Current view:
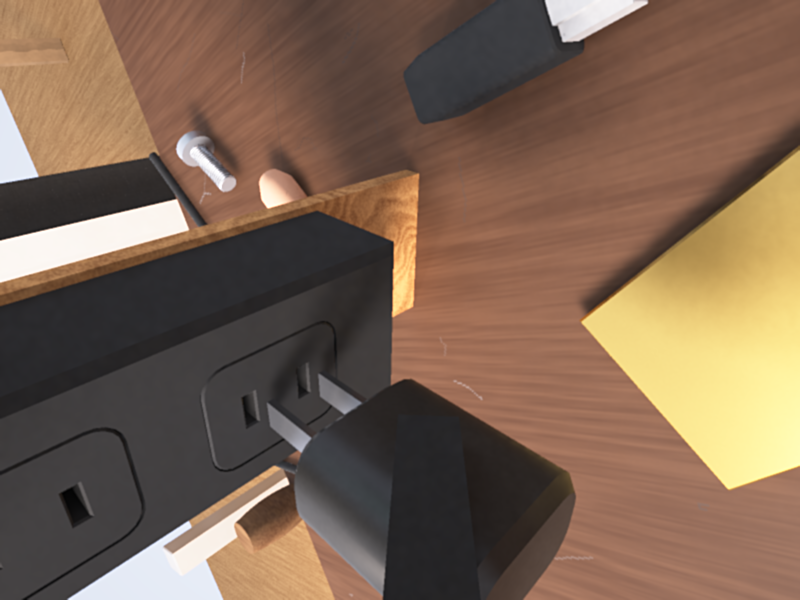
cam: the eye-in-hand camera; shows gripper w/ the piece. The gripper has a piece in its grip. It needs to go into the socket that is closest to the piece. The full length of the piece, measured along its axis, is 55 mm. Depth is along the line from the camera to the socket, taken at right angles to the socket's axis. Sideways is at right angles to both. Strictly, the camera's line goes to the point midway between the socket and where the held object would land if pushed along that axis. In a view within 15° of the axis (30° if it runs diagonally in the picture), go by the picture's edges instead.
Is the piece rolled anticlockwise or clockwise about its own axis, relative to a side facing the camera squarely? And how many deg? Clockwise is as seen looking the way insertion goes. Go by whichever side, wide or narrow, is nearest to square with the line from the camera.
33.4° clockwise

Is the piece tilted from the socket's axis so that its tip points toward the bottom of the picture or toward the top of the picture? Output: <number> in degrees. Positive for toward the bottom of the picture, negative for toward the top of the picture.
0.0

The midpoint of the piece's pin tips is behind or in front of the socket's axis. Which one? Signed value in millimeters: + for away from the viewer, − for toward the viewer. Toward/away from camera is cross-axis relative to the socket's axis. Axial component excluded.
3

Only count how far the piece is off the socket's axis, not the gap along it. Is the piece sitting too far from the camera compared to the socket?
Yes
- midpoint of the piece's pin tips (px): (296, 396)
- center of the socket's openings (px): (278, 394)
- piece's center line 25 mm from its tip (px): (382, 461)
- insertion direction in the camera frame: [-0.73, -0.36, 0.59]
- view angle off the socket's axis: 48.5°
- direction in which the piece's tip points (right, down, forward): [-0.73, -0.36, 0.59]
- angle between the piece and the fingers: 48.7°
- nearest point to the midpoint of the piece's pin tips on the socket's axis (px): (282, 398)
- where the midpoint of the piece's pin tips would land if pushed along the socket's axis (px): (292, 393)
